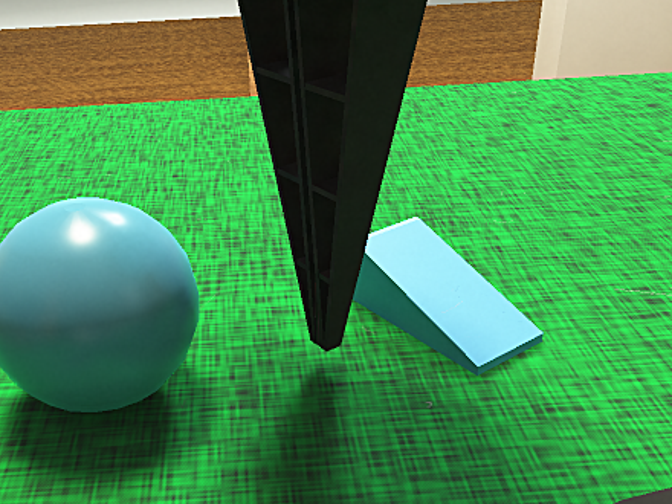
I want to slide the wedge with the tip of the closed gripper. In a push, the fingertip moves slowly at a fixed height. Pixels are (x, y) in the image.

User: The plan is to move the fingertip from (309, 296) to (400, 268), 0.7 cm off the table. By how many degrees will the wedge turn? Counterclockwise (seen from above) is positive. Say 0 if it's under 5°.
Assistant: -29

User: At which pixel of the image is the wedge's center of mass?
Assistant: (426, 289)

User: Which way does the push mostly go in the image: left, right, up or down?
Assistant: right
